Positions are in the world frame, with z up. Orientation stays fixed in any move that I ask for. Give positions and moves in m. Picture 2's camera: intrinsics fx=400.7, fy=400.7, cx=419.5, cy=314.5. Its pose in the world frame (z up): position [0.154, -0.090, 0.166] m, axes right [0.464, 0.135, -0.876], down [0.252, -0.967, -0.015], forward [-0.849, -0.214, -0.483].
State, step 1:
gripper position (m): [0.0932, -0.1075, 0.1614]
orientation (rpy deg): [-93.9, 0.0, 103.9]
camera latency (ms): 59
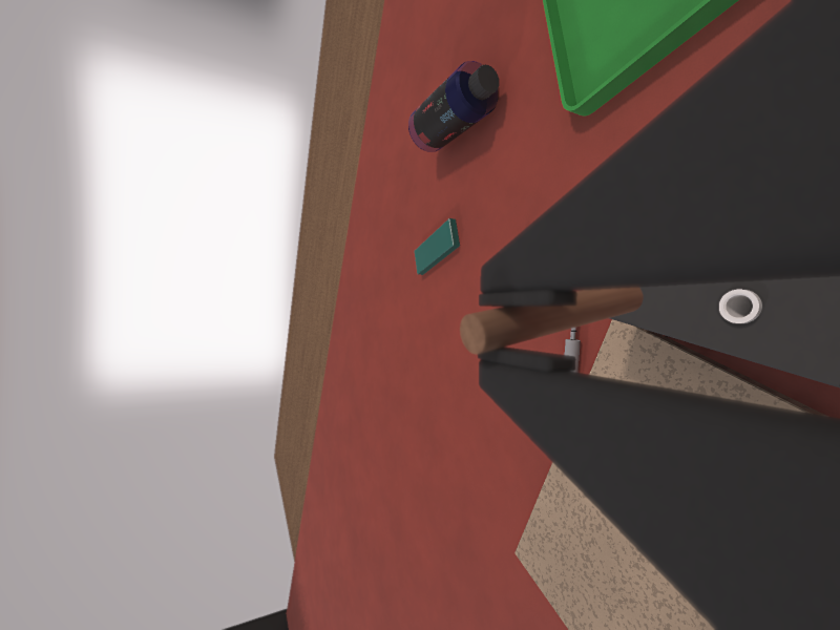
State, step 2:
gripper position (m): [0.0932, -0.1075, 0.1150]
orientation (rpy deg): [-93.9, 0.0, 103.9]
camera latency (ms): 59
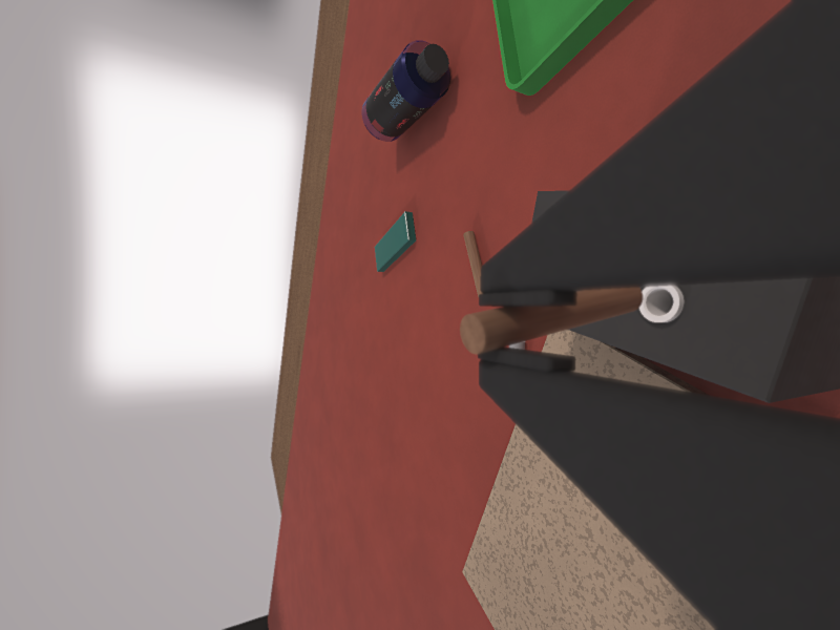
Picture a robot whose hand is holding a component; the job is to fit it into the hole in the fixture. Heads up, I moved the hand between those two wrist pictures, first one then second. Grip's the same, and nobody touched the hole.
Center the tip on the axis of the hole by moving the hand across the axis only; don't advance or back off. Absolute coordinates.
[0.0861, -0.1097, 0.1150]

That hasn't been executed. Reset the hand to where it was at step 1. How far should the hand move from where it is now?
[0.0000, 0.0000, 0.0464]
